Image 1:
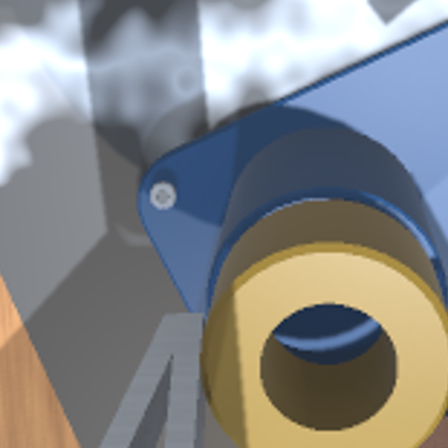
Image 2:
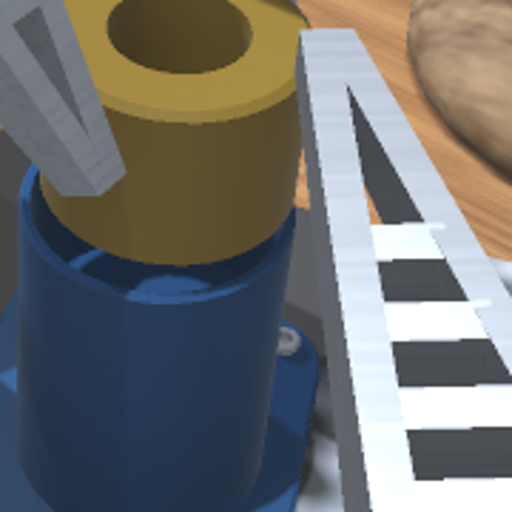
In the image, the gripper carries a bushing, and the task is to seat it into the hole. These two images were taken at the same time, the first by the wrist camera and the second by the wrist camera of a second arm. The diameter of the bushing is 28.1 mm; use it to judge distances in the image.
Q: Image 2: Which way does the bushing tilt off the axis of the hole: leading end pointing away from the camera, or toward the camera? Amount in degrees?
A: Toward, 0.1°
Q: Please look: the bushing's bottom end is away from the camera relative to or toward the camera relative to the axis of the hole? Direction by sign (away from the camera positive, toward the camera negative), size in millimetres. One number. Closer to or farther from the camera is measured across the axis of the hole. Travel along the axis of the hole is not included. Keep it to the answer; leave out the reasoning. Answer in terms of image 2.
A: -0.6
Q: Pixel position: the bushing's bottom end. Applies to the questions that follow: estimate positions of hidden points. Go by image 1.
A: (327, 308)
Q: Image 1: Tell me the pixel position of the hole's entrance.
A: (327, 305)
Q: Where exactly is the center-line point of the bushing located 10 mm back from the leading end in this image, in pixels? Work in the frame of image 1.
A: (328, 337)
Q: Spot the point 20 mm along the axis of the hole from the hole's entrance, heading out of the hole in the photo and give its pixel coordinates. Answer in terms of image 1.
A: (329, 363)
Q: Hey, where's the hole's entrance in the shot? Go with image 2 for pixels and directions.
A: (157, 200)
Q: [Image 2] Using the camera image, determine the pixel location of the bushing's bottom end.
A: (167, 175)
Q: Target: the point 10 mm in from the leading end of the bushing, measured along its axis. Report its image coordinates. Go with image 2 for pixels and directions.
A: (173, 104)
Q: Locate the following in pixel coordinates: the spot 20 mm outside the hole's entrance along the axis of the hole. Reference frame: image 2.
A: (168, 58)
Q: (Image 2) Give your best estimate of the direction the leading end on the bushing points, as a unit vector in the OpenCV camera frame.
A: [-0.03, 0.80, 0.61]
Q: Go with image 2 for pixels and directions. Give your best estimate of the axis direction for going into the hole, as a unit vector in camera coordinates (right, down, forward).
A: [-0.03, 0.79, 0.61]
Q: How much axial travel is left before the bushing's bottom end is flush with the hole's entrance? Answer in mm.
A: 4.4 mm
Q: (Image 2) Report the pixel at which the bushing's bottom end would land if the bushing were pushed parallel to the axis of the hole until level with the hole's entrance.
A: (165, 205)
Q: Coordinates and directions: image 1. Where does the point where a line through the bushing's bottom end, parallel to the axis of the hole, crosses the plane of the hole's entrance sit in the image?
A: (327, 297)
